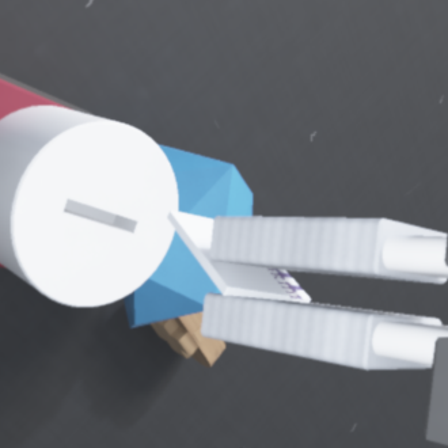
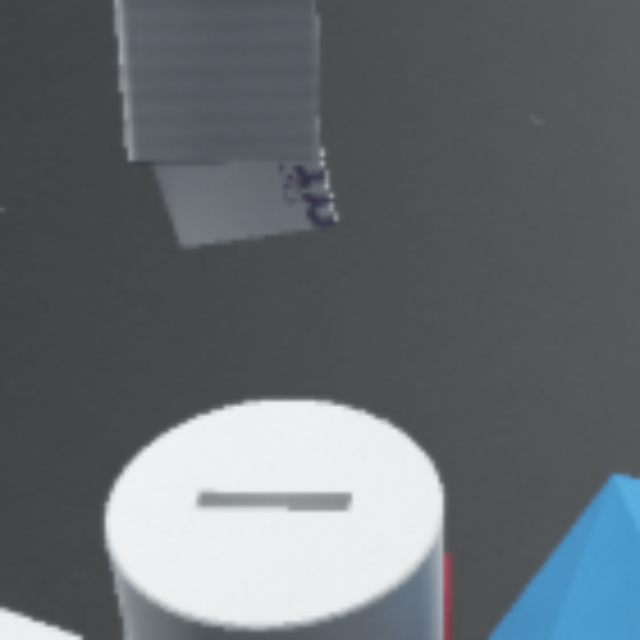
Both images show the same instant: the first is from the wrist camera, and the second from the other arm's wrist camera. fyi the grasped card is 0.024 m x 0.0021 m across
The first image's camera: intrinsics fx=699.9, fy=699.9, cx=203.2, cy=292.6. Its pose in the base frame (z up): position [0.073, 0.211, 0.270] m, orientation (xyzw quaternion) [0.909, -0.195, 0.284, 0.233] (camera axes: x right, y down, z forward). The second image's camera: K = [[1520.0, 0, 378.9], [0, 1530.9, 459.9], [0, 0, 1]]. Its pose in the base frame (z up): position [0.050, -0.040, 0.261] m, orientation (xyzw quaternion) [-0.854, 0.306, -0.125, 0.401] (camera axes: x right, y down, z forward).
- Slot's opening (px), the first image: (102, 216)
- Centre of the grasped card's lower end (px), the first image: (208, 222)
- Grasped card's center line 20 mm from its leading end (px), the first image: (244, 267)
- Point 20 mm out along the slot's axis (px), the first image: (137, 233)
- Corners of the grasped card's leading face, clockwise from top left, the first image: (169, 209), (246, 226), (243, 233), (166, 217)
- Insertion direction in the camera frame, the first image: [-0.61, -0.31, 0.73]
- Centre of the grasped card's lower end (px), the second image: (258, 232)
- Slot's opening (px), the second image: (273, 500)
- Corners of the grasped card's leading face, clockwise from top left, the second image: (181, 237), (335, 215), (336, 226), (182, 248)
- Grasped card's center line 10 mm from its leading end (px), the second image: (246, 188)
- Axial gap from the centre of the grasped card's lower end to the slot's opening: 46.2 mm
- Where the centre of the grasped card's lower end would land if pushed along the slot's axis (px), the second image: (280, 461)
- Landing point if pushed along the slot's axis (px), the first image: (113, 185)

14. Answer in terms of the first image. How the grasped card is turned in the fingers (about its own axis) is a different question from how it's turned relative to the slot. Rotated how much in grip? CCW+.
-3°

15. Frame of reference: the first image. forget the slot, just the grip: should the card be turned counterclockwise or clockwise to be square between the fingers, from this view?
counterclockwise

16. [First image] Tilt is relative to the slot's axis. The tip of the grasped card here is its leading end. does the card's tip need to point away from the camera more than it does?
no

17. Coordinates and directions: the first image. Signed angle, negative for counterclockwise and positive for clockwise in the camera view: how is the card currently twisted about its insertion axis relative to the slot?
-7°

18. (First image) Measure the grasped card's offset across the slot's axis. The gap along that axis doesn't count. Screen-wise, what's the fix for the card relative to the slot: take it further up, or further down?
Take it further down on the screen.

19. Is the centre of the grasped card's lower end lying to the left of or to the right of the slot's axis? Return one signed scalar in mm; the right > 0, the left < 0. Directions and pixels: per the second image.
+1.9
